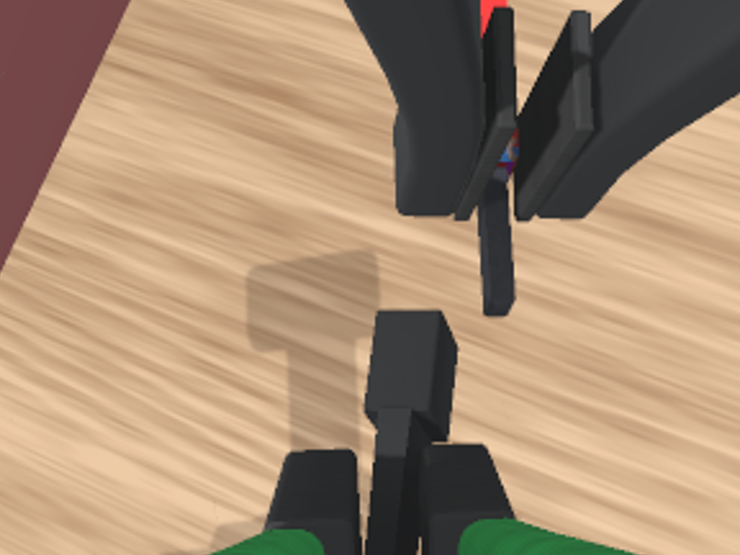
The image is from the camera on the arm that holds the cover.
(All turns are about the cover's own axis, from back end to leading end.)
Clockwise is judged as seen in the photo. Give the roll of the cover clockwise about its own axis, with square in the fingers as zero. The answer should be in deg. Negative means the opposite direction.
-14

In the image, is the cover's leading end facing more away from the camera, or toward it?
Away
